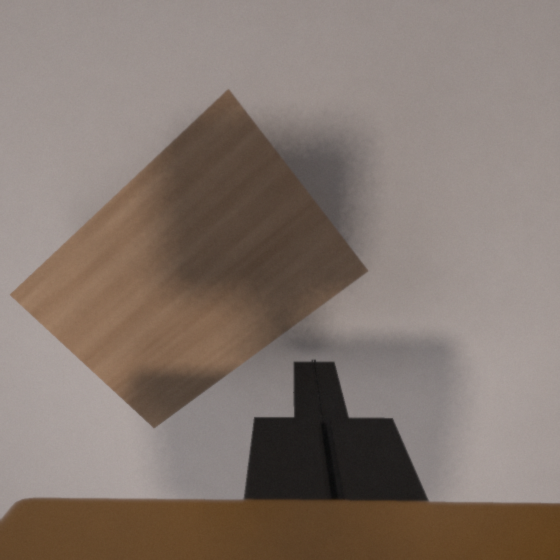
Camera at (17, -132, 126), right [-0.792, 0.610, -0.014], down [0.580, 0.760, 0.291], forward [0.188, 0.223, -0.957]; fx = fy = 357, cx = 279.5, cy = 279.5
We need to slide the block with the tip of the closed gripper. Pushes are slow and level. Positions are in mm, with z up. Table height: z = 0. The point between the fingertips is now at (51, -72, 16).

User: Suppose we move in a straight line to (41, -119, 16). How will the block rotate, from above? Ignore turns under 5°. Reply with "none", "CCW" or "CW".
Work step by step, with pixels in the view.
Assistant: The push goes from (313, 374) to (250, 253).
In the view, it goes mostly up.
The center of mass is at (202, 264).
The push's line passes right of the center of mass.
Pushing up, right of the center of mass, turns it counterclockwise.
Answer: CCW
